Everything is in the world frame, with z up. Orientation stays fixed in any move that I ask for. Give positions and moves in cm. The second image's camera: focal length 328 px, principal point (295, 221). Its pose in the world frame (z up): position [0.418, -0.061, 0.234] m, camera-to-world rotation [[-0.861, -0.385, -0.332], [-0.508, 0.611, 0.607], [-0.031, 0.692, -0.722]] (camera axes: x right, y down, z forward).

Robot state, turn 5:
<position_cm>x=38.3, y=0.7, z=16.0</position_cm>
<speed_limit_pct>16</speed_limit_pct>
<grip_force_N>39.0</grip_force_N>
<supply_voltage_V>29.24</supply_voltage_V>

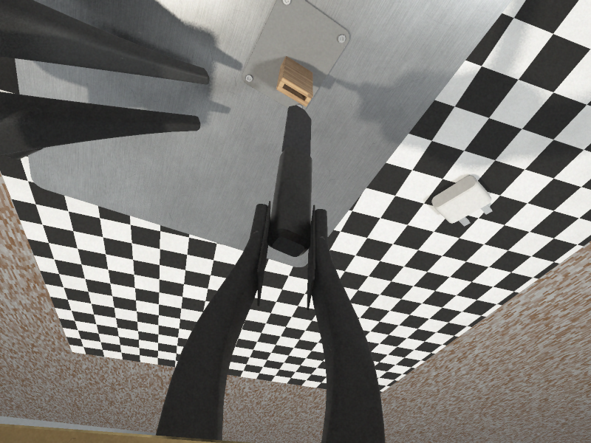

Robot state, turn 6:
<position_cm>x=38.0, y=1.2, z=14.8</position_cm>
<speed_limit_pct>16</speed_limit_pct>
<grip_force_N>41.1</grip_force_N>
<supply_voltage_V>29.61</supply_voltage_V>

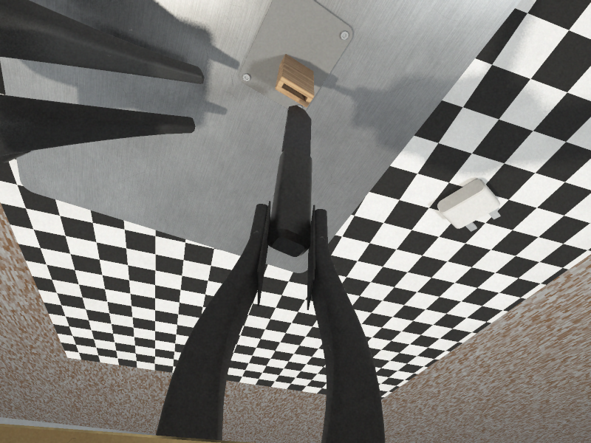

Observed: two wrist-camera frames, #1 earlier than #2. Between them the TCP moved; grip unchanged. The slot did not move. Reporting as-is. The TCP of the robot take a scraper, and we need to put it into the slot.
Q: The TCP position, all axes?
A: x=38.0, y=1.2, z=14.8
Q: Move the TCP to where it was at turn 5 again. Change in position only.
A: x=0.3, y=-0.5, z=1.2
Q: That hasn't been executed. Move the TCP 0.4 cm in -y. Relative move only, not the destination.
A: x=0.0, y=-0.4, z=0.0
